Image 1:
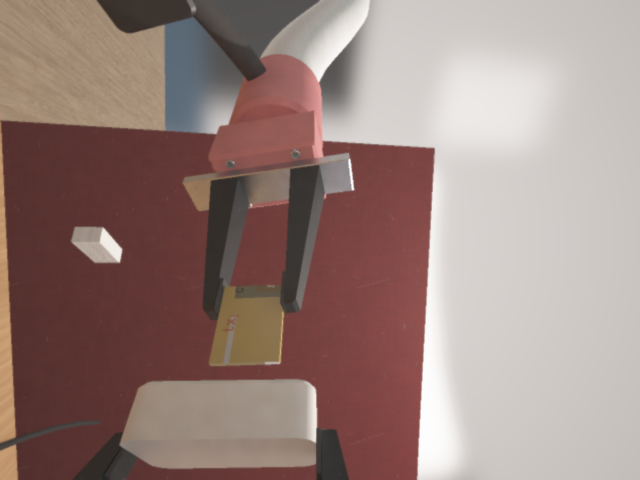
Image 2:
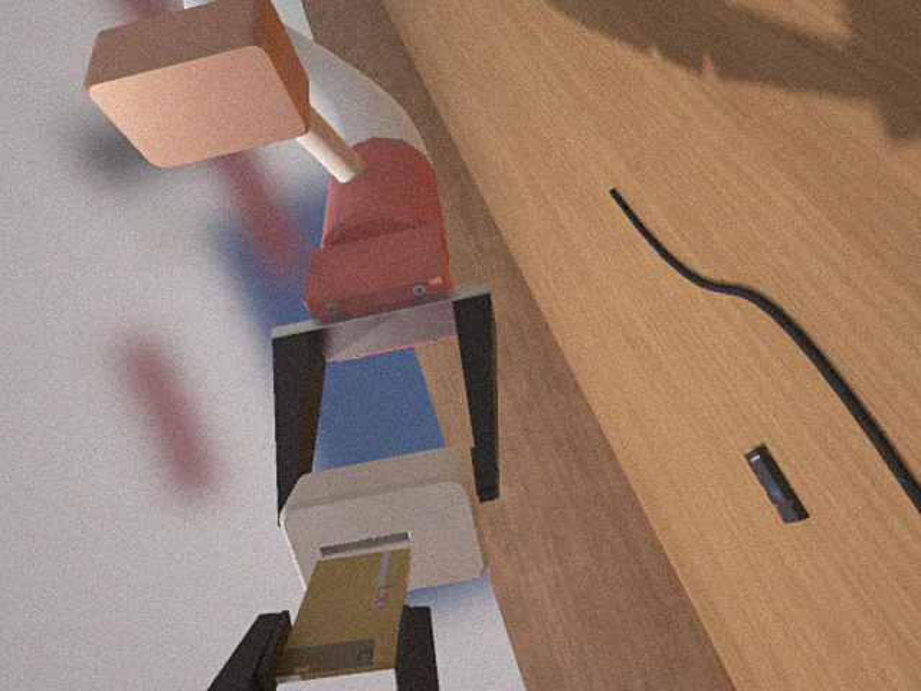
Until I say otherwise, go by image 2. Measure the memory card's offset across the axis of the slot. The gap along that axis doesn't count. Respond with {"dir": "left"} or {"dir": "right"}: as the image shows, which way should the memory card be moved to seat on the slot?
{"dir": "left"}
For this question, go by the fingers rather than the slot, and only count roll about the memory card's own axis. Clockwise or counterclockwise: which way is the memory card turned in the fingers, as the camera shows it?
counterclockwise
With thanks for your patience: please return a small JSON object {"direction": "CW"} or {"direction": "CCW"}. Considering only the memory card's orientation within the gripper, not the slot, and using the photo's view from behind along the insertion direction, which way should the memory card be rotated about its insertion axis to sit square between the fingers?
{"direction": "CW"}
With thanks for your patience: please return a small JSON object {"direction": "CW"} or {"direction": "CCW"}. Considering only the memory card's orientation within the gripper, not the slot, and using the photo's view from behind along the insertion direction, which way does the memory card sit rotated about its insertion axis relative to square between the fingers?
{"direction": "CCW"}
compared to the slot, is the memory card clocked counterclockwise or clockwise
clockwise
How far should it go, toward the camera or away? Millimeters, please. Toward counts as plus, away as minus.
-4 mm
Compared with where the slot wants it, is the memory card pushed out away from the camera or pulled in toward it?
Pulled in
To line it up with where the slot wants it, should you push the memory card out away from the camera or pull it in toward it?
Push out
